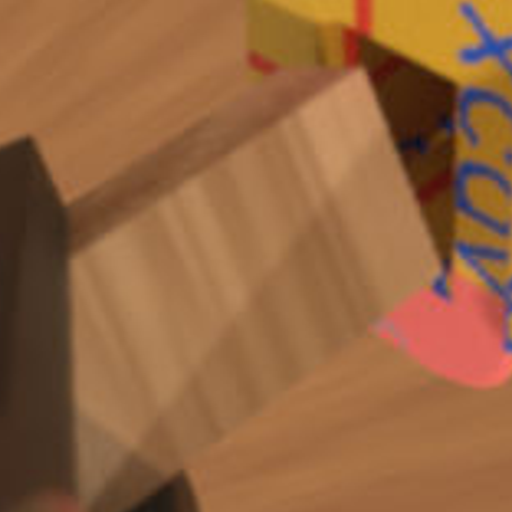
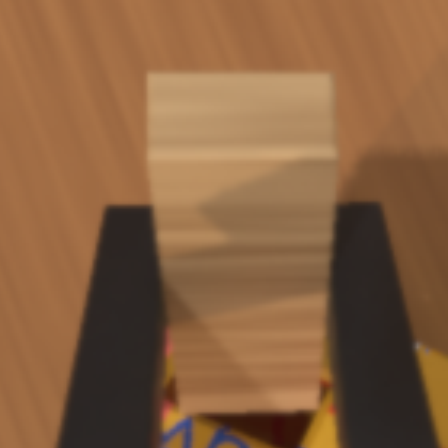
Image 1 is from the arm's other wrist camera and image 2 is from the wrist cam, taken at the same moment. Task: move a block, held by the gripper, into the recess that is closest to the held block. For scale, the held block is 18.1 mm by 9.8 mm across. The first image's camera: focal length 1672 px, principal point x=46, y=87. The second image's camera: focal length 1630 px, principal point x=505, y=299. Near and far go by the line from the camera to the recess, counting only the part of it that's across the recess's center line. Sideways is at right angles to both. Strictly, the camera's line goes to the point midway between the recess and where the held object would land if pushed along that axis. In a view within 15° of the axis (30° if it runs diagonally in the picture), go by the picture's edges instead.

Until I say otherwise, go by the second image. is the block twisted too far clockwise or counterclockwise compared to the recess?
counterclockwise
